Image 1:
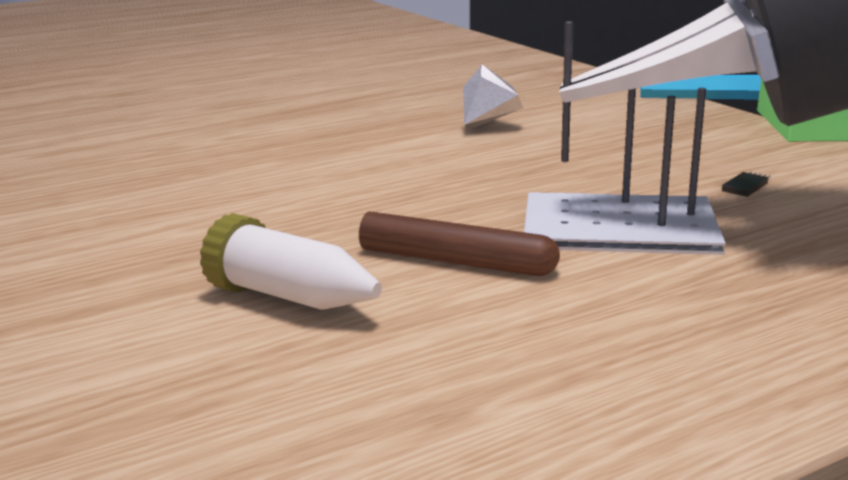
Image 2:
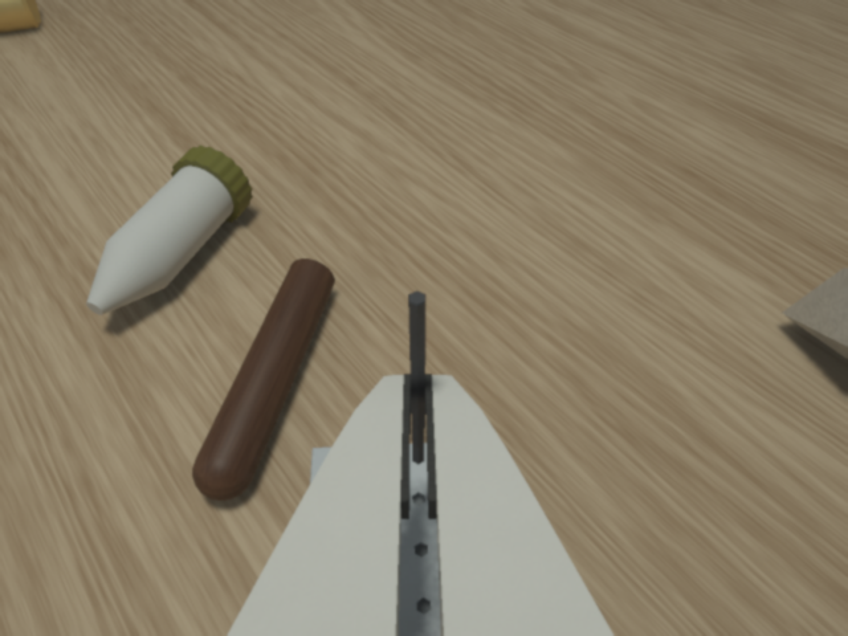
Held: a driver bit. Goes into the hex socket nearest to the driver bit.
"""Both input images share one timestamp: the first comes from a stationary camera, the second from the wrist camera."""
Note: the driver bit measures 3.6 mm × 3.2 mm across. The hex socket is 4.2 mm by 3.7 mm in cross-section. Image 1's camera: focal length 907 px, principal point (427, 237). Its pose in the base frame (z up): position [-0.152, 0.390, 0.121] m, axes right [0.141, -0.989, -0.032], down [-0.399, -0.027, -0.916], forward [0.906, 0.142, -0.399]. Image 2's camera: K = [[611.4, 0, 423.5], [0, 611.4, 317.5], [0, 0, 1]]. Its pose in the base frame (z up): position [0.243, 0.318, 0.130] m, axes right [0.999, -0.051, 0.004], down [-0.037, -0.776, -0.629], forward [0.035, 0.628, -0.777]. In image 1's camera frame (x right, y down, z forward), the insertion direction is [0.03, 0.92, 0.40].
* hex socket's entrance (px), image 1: (564, 211)
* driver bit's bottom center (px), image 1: (564, 161)
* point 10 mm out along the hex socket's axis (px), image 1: (565, 191)
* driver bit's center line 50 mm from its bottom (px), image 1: (568, 52)
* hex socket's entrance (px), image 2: (418, 498)
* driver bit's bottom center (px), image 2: (418, 458)
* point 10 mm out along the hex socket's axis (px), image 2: (418, 484)
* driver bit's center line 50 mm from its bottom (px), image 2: (417, 341)
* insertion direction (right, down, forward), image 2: [0.00, 0.63, 0.78]
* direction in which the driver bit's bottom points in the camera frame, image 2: [0.00, 0.63, 0.78]
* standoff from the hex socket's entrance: 24.3 mm
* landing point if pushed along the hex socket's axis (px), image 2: (418, 496)
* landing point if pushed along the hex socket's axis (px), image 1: (563, 211)
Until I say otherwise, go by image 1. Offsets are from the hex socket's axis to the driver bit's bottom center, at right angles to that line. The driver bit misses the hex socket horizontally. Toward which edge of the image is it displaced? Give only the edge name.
left
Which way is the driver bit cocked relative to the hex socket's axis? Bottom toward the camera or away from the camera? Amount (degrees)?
0 degrees
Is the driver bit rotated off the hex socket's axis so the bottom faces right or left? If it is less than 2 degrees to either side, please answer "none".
none
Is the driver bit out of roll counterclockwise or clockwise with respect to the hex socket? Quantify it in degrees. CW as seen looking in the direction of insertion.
clockwise, 2 degrees
